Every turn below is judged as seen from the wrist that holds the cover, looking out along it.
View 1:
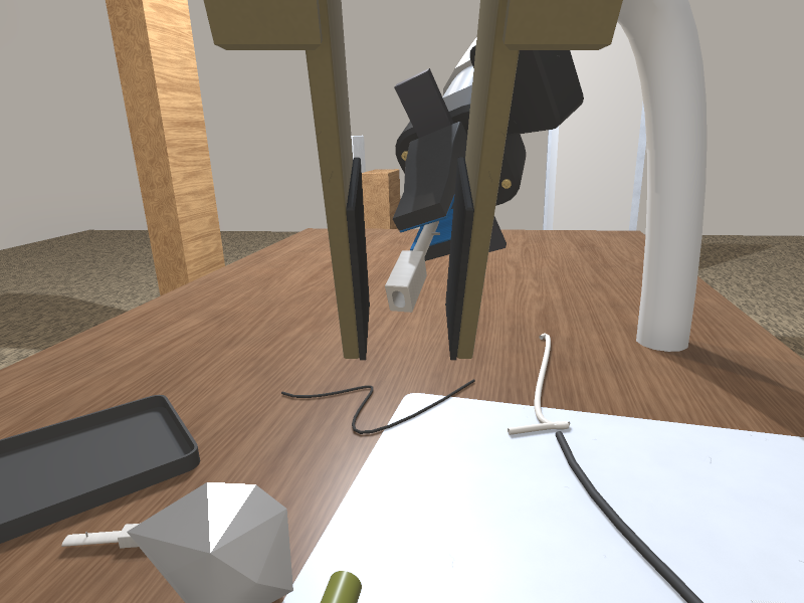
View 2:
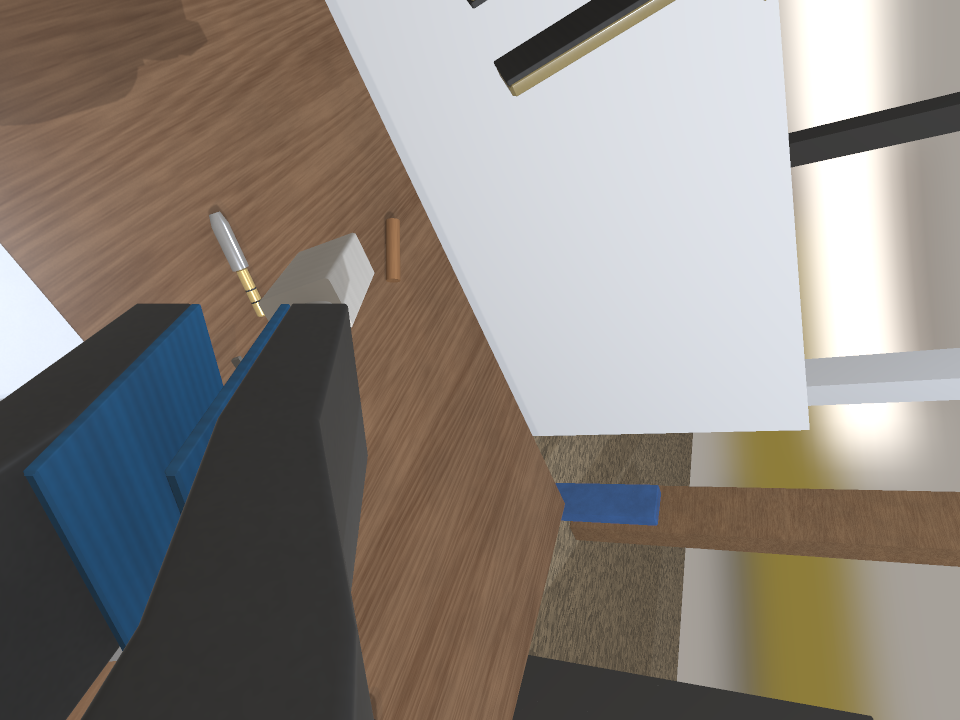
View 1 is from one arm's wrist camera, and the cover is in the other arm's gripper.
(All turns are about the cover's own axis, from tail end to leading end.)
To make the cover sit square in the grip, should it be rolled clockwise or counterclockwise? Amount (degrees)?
Clockwise, 20°
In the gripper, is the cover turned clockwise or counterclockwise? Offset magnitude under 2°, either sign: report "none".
Counterclockwise
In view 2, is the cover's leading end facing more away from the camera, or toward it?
Away
